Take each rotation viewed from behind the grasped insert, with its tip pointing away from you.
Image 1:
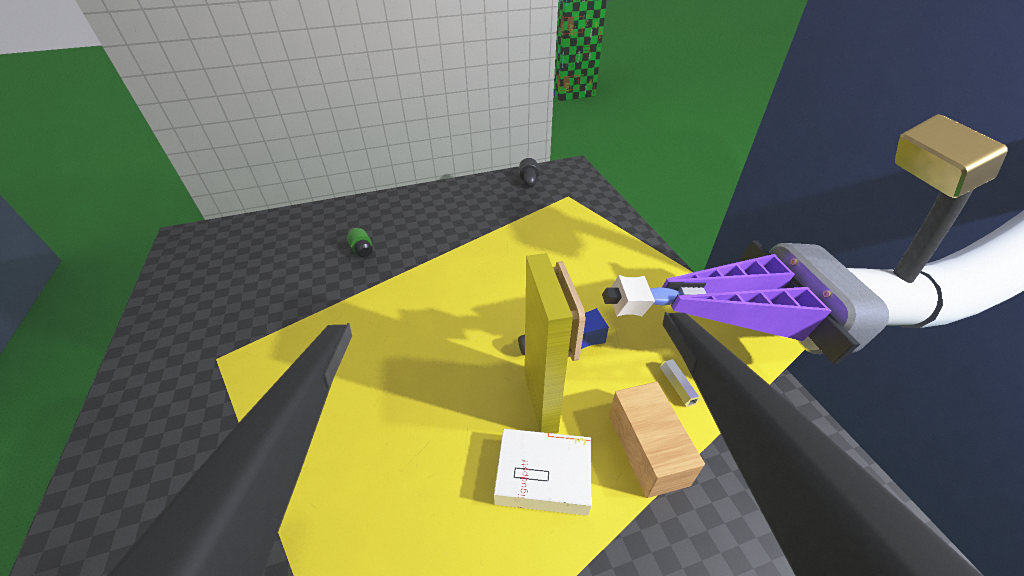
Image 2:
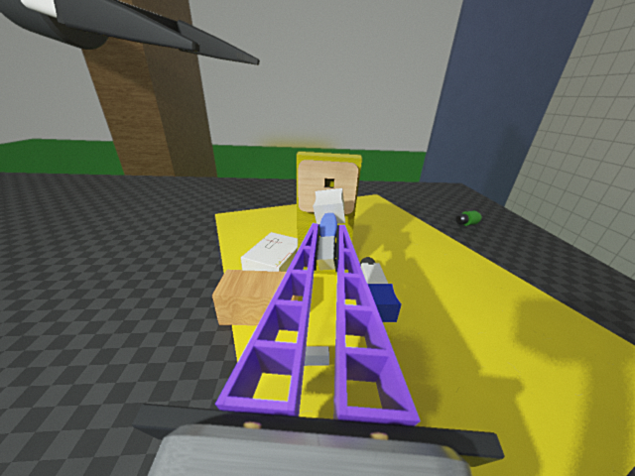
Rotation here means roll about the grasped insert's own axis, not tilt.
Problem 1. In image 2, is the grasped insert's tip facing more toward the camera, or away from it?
Away

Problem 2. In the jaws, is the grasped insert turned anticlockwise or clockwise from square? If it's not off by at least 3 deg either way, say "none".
Anticlockwise
